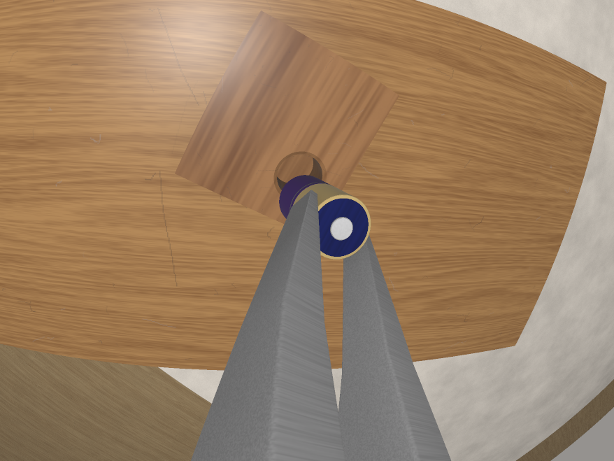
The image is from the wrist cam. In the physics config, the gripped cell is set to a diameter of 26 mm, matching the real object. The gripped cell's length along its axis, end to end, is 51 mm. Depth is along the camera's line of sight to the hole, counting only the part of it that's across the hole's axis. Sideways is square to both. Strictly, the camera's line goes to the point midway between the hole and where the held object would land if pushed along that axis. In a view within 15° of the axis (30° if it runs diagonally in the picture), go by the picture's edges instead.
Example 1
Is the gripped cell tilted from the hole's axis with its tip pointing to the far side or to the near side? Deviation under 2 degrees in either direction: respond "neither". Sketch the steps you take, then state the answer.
Tip at [303, 200]
50 mm back along its center line: [341, 228]
If it were straight, that would be at [326, 245]
The difference has a component of 7.9 px to the near side
At about 2.26 px/mm, that's 7.9 / 2.26 = 3.5 mm
Its rear end leans asin(3.5 / 50) = 4° that way, so its tip points to the far side
Answer: far side

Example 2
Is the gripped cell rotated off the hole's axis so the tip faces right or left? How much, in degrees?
left, 9 degrees
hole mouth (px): [300, 177]
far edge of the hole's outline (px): [310, 196]
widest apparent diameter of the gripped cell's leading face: 51 px
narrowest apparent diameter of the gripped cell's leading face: 47 px
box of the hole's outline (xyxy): [277, 155, 323, 199]
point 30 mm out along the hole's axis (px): [310, 195]
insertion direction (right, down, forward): [-0.21, -0.38, 0.90]
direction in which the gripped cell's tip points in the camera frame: [-0.33, -0.24, 0.91]
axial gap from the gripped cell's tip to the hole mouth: 27.4 mm
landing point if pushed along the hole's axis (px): [295, 183]
